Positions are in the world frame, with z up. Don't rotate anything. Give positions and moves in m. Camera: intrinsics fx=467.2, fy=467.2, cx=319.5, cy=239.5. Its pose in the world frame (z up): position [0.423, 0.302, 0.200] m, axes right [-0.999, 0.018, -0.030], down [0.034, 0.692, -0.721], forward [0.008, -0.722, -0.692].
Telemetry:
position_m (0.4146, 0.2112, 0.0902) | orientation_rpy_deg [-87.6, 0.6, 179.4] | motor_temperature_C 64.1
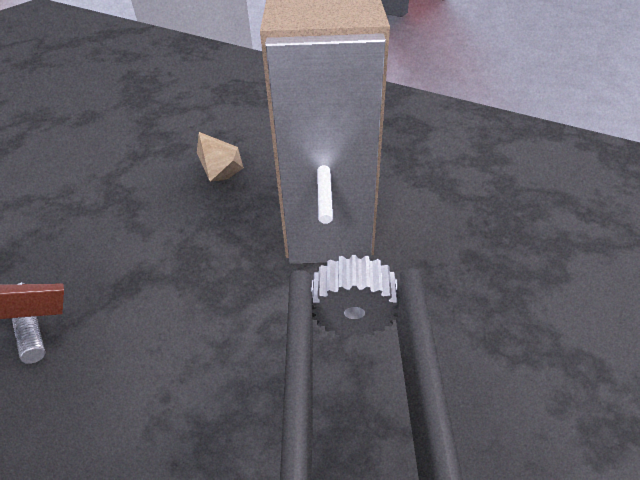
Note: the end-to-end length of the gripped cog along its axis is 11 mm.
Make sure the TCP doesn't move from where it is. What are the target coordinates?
(0.4146, 0.2112, 0.0902)
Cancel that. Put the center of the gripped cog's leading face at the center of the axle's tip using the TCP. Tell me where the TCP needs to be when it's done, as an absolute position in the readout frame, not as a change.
(0.4226, 0.1690, 0.0800)
